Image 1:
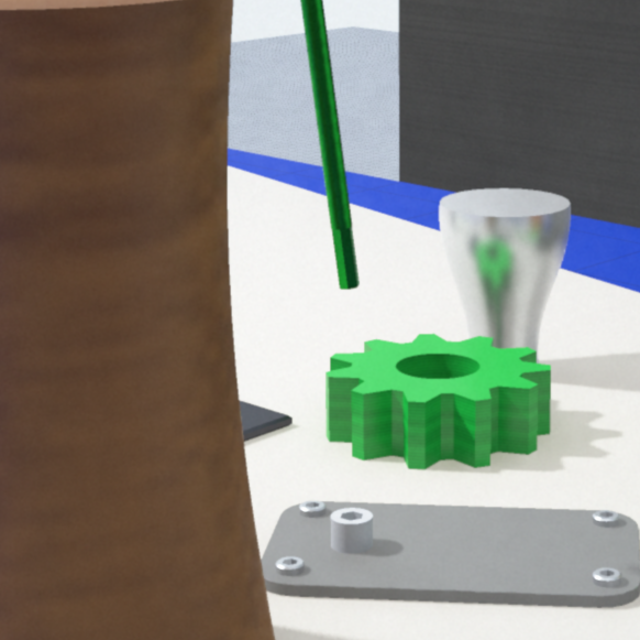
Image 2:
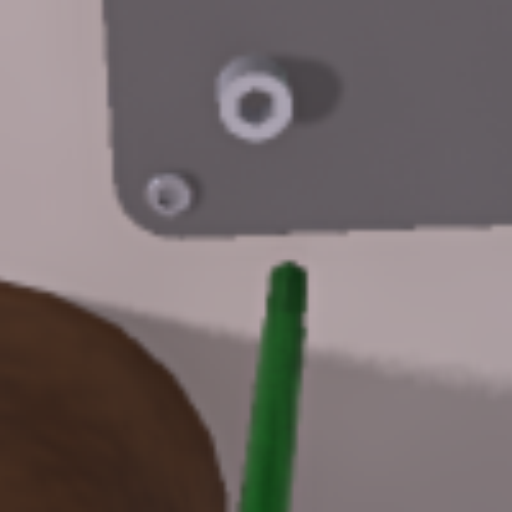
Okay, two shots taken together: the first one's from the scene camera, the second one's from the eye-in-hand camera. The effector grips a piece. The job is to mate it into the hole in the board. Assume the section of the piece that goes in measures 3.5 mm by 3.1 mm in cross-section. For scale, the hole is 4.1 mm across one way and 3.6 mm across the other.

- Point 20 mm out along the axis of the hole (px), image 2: [271, 190]
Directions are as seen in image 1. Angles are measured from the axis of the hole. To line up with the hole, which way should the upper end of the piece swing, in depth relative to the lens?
Toward the lens
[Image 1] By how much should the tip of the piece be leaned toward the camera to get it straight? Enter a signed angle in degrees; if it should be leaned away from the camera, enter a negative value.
-3°
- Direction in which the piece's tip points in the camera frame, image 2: [0.11, -0.60, 0.79]
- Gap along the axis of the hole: 39.1 mm
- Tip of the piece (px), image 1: [349, 287]
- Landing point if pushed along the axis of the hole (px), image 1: [352, 514]
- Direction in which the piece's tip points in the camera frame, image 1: [0.12, 0.97, 0.20]
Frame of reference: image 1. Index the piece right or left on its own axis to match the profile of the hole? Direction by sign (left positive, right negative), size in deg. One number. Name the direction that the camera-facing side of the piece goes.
-2
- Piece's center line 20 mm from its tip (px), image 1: [333, 166]
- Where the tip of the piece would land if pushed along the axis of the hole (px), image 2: [256, 102]
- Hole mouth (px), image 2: [256, 107]
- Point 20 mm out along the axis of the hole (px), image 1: [350, 401]
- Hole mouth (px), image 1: [351, 515]
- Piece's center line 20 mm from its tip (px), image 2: [277, 389]
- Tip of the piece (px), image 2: [289, 278]
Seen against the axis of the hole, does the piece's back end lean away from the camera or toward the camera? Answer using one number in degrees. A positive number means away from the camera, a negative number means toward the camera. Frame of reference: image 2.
-3
